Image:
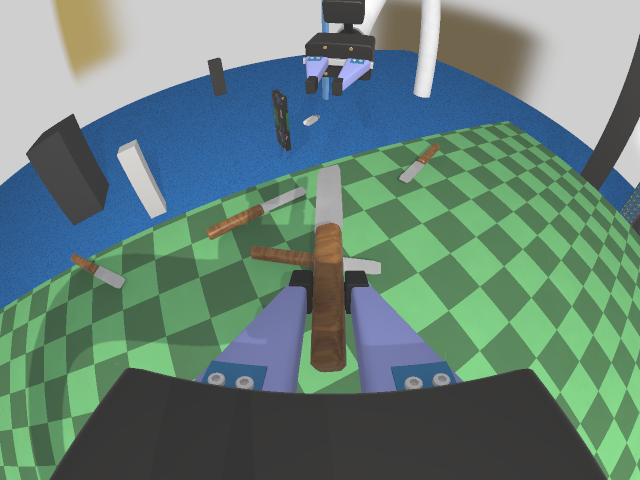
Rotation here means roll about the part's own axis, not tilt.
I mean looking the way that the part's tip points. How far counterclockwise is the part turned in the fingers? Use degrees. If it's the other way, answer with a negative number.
19
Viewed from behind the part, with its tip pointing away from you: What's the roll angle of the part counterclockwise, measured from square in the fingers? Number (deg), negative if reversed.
19
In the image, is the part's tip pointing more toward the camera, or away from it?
away
